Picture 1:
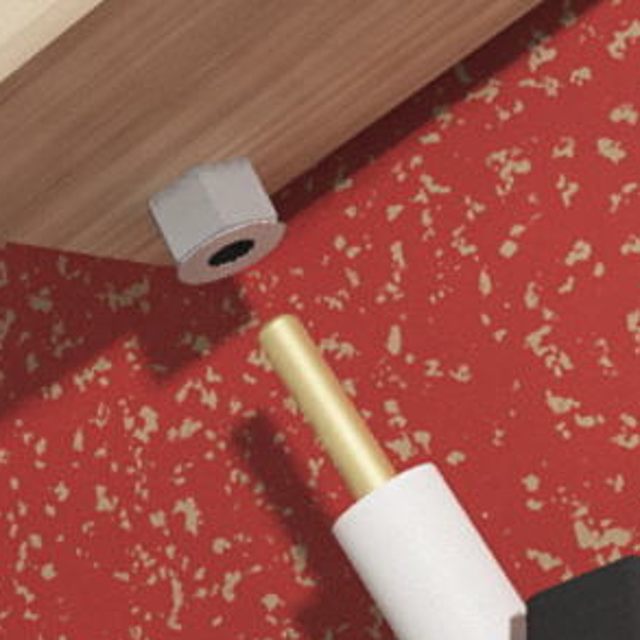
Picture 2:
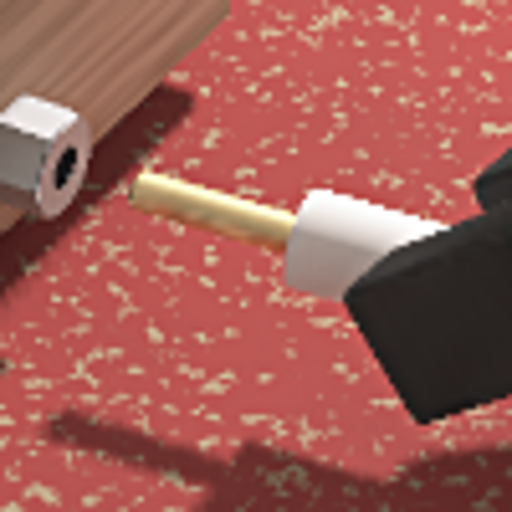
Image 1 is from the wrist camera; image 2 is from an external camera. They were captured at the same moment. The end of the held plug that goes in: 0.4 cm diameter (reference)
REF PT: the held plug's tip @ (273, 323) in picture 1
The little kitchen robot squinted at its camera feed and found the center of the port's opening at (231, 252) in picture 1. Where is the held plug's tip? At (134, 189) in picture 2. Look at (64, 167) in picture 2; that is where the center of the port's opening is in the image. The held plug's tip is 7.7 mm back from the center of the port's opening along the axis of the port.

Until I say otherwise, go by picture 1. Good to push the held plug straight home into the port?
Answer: Not yet. Tilt the held plug's tail end 5 degrees left and 2 degrees away from the camera, pivoting on its leading end. Then guide it straight in.
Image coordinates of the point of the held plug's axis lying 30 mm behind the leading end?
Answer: (463, 624)
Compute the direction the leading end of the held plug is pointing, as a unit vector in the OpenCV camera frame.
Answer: [-0.55, -0.78, 0.30]
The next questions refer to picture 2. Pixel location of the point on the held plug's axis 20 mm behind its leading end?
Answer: (321, 244)
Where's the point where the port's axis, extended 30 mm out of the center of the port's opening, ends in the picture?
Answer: (332, 264)
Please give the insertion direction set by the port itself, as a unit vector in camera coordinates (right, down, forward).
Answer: [-0.85, -0.39, 0.35]
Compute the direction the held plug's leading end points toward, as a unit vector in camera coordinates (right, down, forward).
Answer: [-0.90, -0.33, 0.30]
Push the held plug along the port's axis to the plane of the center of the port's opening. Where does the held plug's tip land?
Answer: (67, 165)
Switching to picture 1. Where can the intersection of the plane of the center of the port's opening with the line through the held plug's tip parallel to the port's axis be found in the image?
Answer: (235, 249)
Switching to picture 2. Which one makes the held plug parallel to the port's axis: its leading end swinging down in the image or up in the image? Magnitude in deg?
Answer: up, 3 degrees
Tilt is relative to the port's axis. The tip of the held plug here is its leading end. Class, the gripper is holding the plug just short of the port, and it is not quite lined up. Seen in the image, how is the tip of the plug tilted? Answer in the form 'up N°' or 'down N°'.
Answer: down 3°
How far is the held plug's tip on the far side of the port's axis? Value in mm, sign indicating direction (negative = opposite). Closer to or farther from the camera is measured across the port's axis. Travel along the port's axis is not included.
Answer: 0.4
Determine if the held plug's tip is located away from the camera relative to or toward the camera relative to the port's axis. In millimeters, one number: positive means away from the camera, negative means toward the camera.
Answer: 0.4
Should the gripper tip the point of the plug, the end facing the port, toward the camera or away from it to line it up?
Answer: Away from it
